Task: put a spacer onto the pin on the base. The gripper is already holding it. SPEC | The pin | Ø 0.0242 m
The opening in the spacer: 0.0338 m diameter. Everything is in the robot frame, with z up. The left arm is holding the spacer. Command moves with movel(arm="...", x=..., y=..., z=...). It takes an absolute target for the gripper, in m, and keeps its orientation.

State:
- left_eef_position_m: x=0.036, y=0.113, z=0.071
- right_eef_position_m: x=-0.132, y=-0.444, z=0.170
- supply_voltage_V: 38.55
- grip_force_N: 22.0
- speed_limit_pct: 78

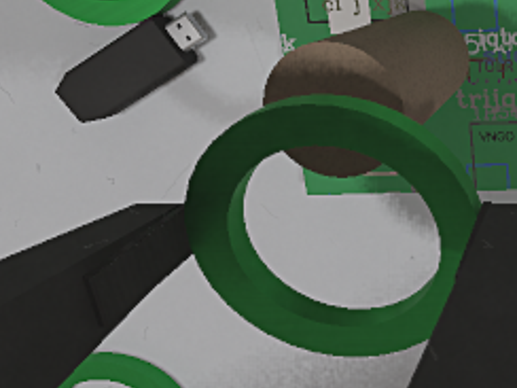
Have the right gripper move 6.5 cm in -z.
movel(arm="right", x=-0.132, y=-0.444, z=0.105)
